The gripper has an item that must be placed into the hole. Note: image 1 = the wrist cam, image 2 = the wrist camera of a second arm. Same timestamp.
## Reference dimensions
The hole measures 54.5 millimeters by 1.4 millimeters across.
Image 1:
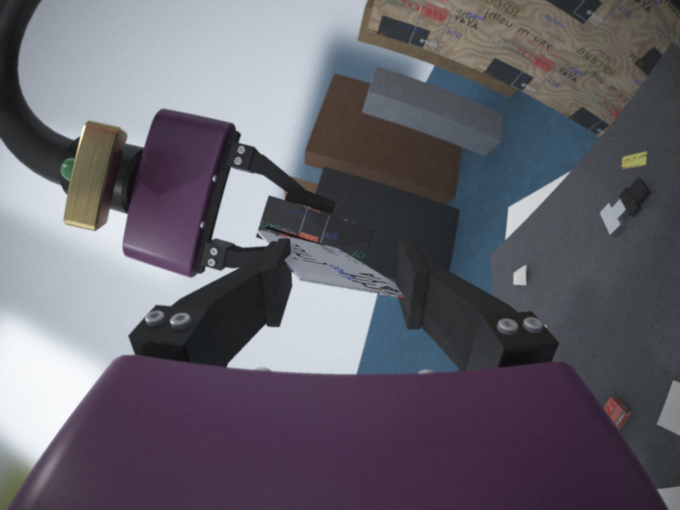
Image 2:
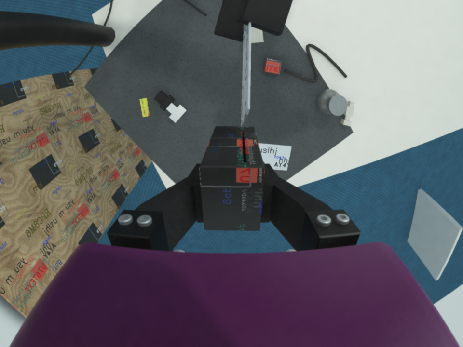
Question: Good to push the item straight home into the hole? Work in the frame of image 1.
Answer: No. Swing the item's rear end 22 deg to the left and 9 deg toward the top of the picture, pivoting on its leading end. Roll it 2 deg clockwise, as seen from its rear end. Shift the item 3 mm to the right and 1 mm toward the bottom of the picture. Then push it straight in.
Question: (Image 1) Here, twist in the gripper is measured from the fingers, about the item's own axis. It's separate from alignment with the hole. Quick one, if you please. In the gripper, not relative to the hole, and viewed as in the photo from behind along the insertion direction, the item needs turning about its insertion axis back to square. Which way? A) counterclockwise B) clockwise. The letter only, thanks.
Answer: A
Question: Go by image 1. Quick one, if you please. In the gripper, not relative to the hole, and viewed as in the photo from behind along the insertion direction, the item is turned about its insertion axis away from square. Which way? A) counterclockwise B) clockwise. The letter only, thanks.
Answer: B
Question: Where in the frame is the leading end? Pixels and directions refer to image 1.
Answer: (299, 240)
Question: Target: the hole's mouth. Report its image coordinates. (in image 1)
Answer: (304, 239)
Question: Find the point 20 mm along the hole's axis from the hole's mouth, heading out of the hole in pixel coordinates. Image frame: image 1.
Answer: (302, 242)
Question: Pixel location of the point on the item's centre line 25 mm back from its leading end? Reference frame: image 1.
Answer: (312, 250)
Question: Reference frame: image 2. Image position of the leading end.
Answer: (244, 121)
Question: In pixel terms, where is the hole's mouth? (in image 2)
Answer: (243, 143)
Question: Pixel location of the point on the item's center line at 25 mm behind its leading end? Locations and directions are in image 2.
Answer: (245, 78)
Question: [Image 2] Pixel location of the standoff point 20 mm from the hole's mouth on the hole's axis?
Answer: (244, 108)
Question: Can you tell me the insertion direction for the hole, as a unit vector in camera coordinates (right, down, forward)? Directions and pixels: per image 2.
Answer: [0.00, 0.90, 0.44]
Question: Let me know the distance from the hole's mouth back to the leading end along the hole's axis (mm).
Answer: 14
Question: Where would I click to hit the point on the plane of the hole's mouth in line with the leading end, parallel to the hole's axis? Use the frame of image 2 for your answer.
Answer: (243, 145)
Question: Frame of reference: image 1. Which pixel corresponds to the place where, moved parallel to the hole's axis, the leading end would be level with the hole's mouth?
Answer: (300, 238)
